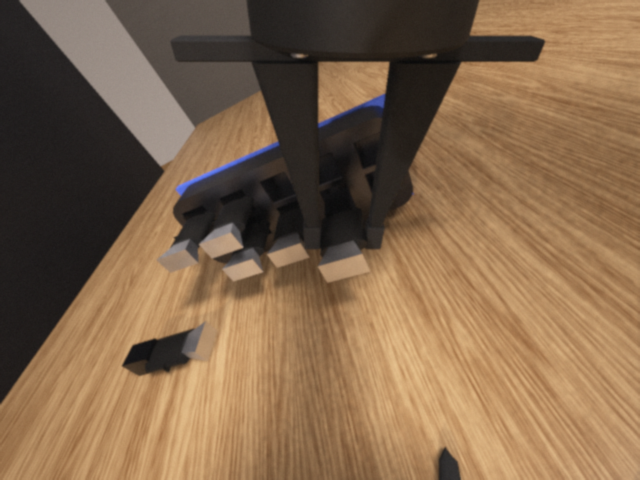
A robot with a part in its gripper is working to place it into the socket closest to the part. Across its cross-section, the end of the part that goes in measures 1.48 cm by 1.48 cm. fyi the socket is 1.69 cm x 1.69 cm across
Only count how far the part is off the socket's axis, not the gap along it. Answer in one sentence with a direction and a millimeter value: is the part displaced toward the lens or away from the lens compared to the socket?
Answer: It is displaced 4.4 mm toward the lens.

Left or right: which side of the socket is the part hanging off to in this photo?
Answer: right

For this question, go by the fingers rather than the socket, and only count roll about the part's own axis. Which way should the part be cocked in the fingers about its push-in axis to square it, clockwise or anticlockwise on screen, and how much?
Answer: clockwise, 23°

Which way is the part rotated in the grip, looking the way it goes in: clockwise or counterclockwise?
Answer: counterclockwise

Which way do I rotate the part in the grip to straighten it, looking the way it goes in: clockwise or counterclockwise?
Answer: clockwise
